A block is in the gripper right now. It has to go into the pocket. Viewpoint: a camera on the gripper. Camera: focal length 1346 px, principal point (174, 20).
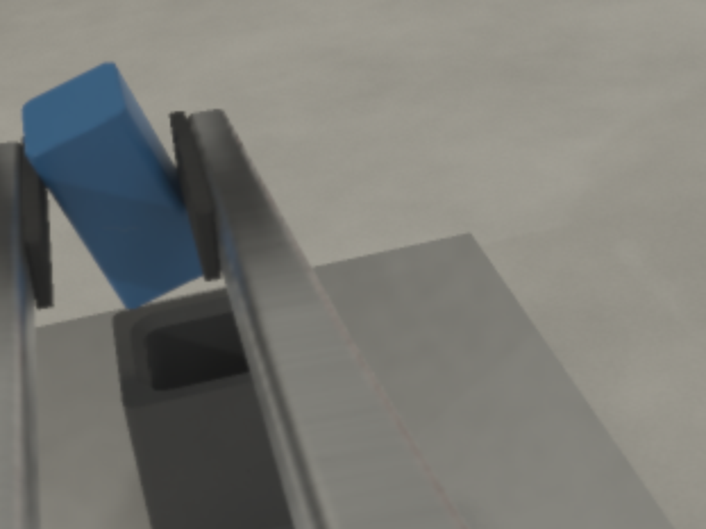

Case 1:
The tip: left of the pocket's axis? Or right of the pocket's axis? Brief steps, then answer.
Tip at (165, 260), pocket at (203, 339)
Gap along the axis ≈ 13.0 mm
Pushed straight in, it lands at (181, 335)
Its miss has a component of 21.2 px left
Scale that way ≈ 6.65 px/mm
Offset = 21.2 / 6.65 = 3.2 mm
So: Left
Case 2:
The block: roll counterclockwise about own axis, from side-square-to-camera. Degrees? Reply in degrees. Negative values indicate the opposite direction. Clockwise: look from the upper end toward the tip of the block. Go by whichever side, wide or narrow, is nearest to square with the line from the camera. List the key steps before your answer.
Across its tip, its midline runs from (119, 282) to (210, 237)
Square to the camera, that would run from (121, 287) to (208, 232)
So it's rolled about 11° clockwise
So: -11
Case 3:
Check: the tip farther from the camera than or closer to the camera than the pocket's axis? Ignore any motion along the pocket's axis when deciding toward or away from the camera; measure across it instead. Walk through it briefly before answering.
Tip at (165, 260), pocket at (203, 339)
Gap along the axis ≈ 13.0 mm
Pushed straight in, it lands at (181, 335)
Its miss has a component of 9.1 px farther from the camera
Scale that way ≈ 3.62 px/mm
Offset = 9.1 / 3.62 = 2.5 mm
So: Farther
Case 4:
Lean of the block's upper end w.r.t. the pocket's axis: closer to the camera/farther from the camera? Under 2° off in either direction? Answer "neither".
Closer
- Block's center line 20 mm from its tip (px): (104, 161)
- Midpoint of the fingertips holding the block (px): (108, 154)
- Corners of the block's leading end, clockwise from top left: (114, 252), (202, 209), (220, 268), (126, 314)
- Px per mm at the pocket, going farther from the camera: 3.7
